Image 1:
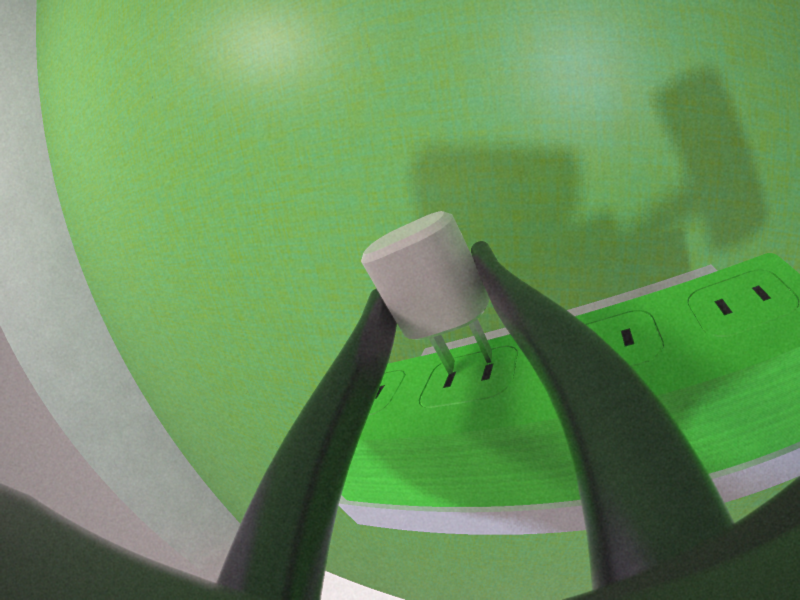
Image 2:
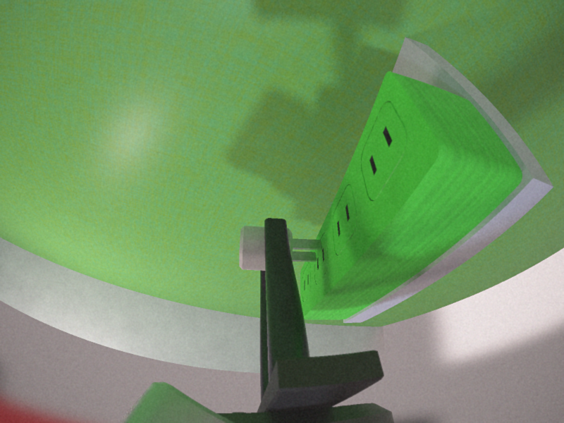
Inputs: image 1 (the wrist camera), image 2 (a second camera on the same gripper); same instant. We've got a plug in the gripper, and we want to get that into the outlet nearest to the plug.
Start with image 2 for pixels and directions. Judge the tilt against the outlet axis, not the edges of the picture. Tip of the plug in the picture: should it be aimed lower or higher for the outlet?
lower
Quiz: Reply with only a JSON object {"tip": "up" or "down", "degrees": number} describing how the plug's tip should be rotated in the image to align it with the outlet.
{"tip": "down", "degrees": 2.0}
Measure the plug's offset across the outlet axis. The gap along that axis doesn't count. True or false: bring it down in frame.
True
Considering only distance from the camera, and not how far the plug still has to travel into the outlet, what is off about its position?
It is too far from the camera
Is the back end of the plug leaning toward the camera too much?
Yes
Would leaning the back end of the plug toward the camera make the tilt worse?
Yes
